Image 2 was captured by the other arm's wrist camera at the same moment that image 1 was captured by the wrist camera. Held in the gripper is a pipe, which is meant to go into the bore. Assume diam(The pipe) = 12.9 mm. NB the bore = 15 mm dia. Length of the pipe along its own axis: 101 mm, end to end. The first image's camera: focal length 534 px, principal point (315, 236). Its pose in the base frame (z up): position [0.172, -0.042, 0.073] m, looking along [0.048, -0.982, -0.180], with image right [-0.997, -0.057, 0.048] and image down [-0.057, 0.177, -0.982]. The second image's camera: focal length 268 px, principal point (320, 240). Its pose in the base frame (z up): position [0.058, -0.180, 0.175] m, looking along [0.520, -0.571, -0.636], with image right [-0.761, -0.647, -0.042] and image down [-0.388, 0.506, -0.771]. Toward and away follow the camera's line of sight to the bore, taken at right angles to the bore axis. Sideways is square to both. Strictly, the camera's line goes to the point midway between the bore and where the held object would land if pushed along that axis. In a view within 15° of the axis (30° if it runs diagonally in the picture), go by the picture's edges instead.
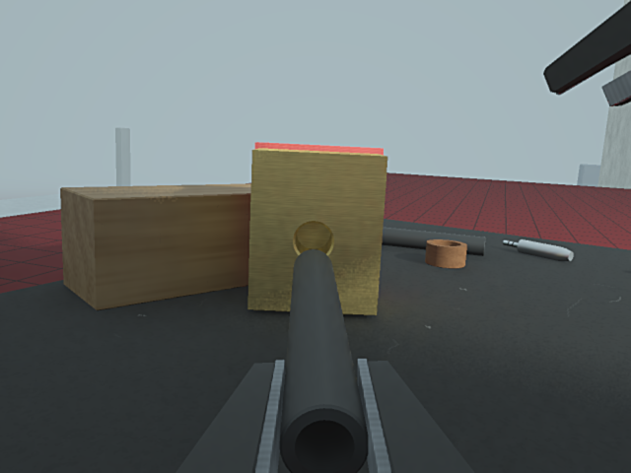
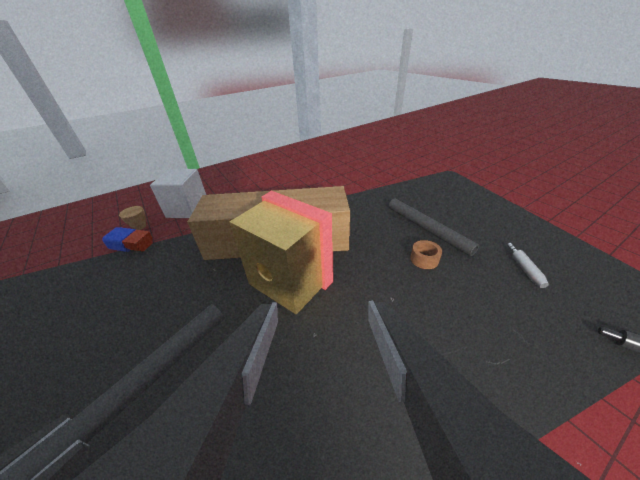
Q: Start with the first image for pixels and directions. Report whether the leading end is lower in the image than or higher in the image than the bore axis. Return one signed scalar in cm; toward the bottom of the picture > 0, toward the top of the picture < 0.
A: 0.1

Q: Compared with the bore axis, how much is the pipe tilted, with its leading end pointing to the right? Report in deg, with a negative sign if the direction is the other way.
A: -1.0

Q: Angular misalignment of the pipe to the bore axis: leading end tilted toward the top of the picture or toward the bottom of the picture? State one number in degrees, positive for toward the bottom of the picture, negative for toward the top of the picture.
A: -0.7
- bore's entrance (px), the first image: (313, 241)
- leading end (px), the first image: (313, 268)
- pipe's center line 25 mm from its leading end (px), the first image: (314, 290)
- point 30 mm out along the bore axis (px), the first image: (313, 257)
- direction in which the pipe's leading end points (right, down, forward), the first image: [-0.02, -0.19, 0.98]
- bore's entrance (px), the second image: (263, 272)
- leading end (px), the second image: (217, 311)
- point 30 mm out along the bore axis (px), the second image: (231, 299)
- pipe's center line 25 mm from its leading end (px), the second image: (183, 341)
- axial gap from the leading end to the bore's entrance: 4.1 cm
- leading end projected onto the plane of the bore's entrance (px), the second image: (264, 273)
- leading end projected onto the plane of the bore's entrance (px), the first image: (313, 244)

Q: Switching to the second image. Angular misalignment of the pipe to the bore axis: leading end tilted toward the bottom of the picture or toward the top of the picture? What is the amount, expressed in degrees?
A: 1.2° up
